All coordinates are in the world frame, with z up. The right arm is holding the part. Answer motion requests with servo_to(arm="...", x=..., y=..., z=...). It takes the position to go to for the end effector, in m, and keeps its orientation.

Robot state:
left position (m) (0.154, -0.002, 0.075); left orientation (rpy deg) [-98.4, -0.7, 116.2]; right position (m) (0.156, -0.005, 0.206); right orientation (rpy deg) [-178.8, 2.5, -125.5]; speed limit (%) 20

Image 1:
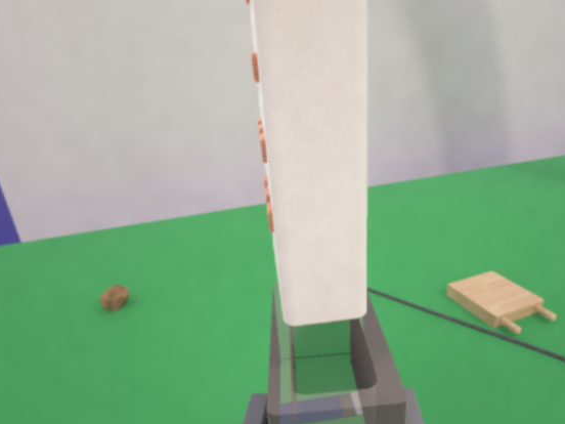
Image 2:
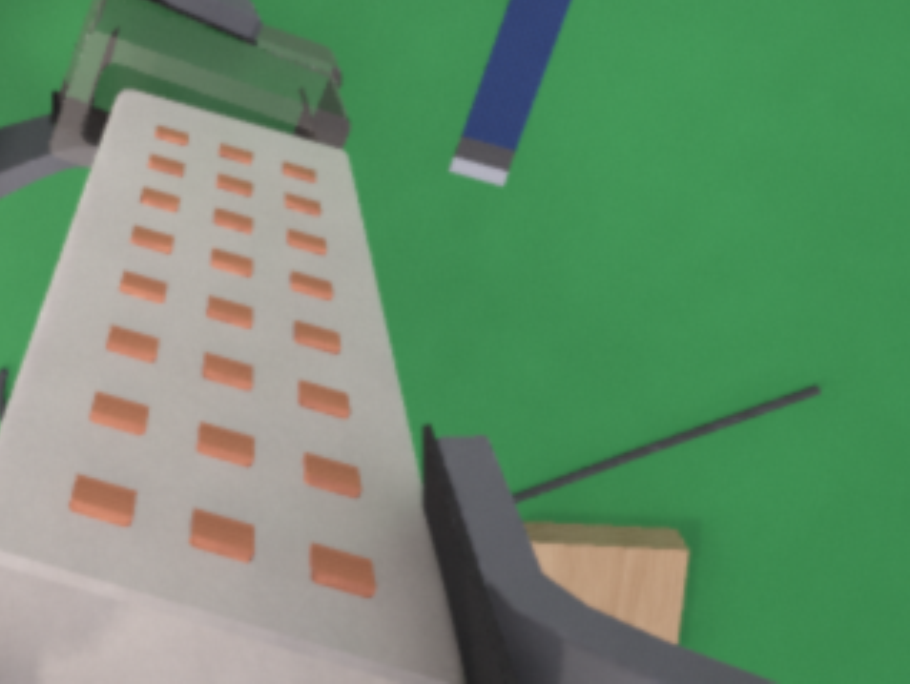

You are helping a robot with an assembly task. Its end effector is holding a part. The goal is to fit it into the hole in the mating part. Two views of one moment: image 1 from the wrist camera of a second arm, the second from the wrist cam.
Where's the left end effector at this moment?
(0.154, -0.002, 0.075)
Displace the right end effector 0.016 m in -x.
servo_to(arm="right", x=0.140, y=-0.005, z=0.206)
